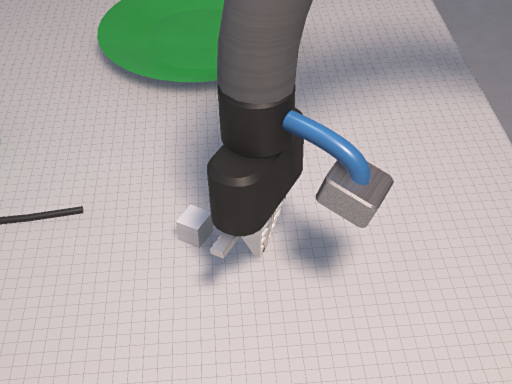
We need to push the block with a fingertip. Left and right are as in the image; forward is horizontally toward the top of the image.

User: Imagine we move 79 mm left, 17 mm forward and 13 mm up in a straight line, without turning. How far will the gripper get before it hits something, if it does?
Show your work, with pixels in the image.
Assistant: Path of the gripper's tip: (260, 251) to (162, 226)
Height above the table: 6 mm to 19 mm
After 48 mm, a finger hits the block at (199, 226).
Answer: About 48 mm
